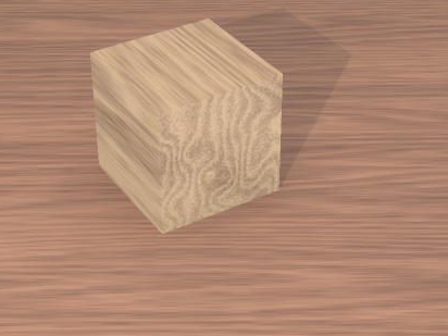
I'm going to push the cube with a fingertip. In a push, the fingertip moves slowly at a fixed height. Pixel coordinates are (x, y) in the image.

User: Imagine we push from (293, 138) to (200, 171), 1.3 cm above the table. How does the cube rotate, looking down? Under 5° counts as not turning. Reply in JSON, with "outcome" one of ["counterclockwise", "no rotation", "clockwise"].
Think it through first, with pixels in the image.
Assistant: In the image, it goes mostly left.
The center of mass is at (186, 122). Projected to the push's height, it's at (186, 153).
The push's line passes below the center of mass.
Pushing left, below the center of mass, turns it clockwise.
Answer: {"outcome": "clockwise"}
